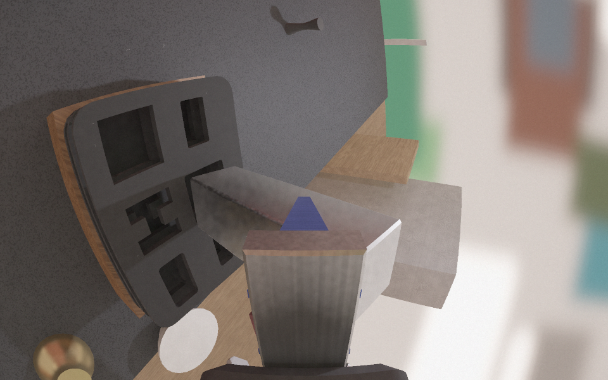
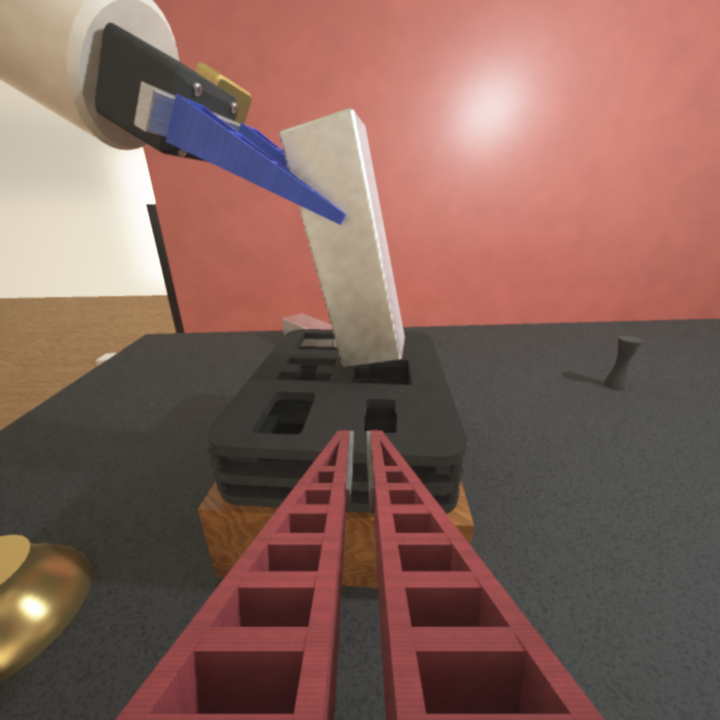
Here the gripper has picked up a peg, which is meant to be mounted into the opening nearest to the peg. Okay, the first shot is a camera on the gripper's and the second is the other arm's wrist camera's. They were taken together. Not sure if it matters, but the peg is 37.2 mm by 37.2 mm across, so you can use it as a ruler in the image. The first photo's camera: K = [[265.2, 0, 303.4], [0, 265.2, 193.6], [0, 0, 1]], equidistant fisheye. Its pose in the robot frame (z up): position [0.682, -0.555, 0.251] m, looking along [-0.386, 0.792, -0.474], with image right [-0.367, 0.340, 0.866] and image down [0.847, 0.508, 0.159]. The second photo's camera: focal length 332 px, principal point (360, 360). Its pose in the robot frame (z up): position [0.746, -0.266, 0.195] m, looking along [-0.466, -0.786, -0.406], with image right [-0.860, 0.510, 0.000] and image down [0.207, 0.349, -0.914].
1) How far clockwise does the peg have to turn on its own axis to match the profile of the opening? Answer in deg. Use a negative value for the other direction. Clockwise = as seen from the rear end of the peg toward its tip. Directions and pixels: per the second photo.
-6
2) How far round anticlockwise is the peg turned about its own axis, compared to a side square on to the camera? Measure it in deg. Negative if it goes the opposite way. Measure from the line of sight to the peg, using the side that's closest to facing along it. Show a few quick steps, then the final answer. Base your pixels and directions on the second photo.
Across its tip, its midline runs from (349, 356) to (401, 348)
Square to the camera, that would run from (349, 358) to (401, 346)
So it's rolled about 12° clockwise
Answer: -12
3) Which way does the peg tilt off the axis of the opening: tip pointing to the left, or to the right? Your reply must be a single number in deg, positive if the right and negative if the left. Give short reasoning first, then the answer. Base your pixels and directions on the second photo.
Tip at (375, 352)
50 mm back along its center line: (357, 276)
If it were straight, that would be at (376, 274)
The difference has a component of 18.9 px to the left
At about 1.69 px/mm, that's 18.9 / 1.69 = 11.2 mm
Its rear end leans asin(11.2 / 50) = 13° that way, so its tip points to the right
Answer: 13
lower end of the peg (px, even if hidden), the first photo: (216, 196)
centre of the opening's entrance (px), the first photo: (209, 190)
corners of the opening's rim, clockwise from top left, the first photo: (183, 176), (221, 158), (230, 202), (196, 223)
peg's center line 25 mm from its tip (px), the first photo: (235, 206)
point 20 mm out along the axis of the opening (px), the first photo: (227, 194)
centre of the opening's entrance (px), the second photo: (381, 370)
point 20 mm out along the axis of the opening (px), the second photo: (382, 342)
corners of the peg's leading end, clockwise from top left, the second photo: (354, 345), (403, 338), (400, 360), (344, 367)
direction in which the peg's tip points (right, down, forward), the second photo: [0.22, 0.90, 0.39]
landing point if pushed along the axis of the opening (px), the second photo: (375, 370)
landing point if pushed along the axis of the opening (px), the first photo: (204, 193)
